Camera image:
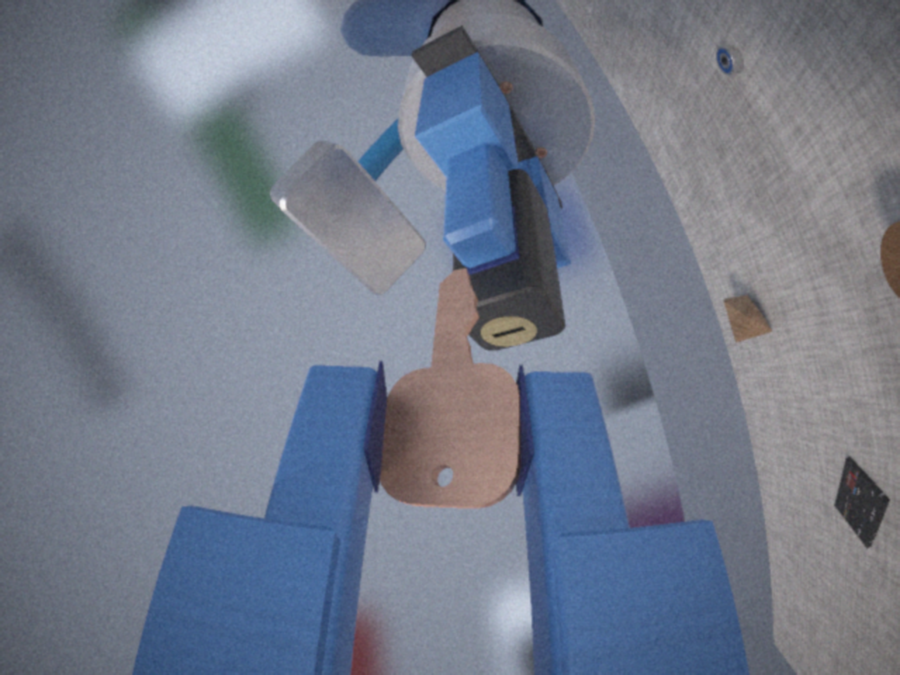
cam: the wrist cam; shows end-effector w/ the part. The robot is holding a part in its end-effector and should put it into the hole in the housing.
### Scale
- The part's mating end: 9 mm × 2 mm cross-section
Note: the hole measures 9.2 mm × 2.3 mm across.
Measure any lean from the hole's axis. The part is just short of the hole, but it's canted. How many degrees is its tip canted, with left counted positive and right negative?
-3°
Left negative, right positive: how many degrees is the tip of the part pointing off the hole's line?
3°
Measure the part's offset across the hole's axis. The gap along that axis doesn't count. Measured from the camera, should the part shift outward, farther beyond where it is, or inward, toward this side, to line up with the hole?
Outward
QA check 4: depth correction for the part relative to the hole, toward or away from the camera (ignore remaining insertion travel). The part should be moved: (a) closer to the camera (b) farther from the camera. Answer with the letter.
b
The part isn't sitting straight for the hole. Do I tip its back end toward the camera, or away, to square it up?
Toward
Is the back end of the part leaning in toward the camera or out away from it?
away
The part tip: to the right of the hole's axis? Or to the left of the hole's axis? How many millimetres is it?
10.9 mm left
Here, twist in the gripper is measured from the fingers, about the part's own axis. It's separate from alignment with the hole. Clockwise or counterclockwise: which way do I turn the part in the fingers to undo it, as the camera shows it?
clockwise
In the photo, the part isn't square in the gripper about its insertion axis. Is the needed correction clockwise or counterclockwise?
Clockwise
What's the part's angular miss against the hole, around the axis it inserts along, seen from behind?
10 degrees clockwise
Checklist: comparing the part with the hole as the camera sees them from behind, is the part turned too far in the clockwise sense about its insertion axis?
Yes
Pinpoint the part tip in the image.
(461, 272)
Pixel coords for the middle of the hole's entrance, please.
(508, 332)
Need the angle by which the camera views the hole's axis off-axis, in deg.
58
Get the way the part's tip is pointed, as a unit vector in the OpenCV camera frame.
[0.08, -0.88, 0.48]
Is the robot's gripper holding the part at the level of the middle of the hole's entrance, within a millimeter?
yes
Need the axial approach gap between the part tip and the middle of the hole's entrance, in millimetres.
0.3
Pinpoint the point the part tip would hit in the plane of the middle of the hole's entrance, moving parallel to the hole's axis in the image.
(461, 271)
